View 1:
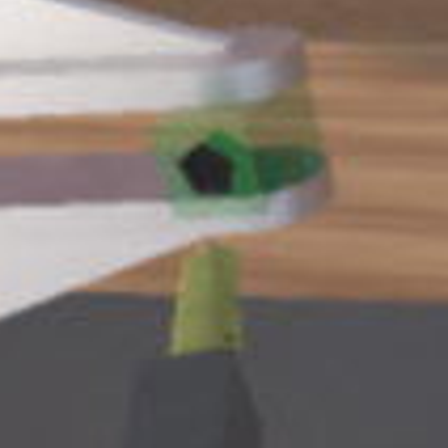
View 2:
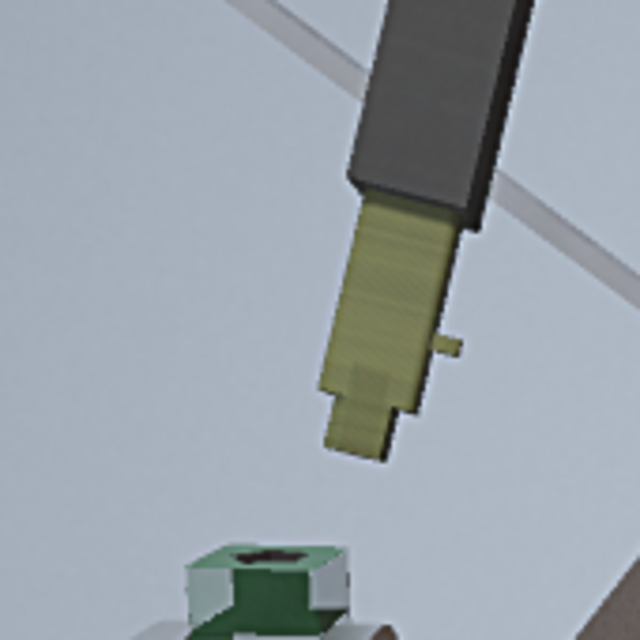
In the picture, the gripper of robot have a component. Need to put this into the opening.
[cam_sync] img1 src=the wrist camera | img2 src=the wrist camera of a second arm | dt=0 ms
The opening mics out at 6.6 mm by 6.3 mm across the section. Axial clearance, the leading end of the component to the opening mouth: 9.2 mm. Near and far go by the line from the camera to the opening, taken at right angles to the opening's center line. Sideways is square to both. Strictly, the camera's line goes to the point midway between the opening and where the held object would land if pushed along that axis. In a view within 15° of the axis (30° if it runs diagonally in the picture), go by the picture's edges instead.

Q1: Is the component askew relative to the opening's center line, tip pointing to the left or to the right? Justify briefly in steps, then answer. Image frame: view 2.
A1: Tip at (355, 455)
30 mm back along its center line: (431, 139)
If it were straight, that would be at (342, 111)
The difference has a component of 91.2 px to the right
At about 11.72 px/mm, that's 91.2 / 11.72 = 7.8 mm
Its rear end leans asin(7.8 / 30) = 15° that way, so its tip points to the left
=> Left
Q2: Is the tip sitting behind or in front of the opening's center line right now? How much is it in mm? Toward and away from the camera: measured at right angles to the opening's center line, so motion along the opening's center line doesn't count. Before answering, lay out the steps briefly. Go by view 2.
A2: View 2: tip at (355, 455), opening at (270, 556)
View 1: tip at (215, 262), opening at (207, 171)
Let g be the gap along the axis, d the offset away from view 2's camera, and s the offset to the right in view 2
s ≈ 7.8 mm
In view 2 it looks 9.1 mm out along the axis: 0.98 g + 0.19 d - 0.01 s = 9.1
In view 1 it looks 6.8 mm out along the axis: 0.49 g - 0.81 d + 0.31 s = 6.8
Solving: g = 9.3 mm, d = 0.2 mm
=> Behind, 0.2 mm
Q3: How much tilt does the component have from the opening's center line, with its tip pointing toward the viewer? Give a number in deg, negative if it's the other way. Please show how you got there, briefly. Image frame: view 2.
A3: If it were straight, the component would be seen about 83° from end-on
It's seen about 93° from end-on
Its rear end leans 93 - 83 = 10° away from the viewer, so its tip points toward the viewer
=> 10
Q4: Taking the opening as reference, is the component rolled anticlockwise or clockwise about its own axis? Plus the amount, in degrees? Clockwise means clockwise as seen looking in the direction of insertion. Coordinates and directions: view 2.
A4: Anticlockwise, 1°
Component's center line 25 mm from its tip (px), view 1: (200, 403)
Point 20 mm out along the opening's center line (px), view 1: (139, 239)
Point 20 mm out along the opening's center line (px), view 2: (258, 334)
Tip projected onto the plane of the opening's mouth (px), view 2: (359, 553)
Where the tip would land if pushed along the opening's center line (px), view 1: (243, 230)
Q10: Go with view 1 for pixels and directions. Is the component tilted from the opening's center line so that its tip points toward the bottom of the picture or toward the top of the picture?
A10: Up
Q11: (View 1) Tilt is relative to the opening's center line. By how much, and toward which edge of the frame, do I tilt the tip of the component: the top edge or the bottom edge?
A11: 11° toward the bottom edge
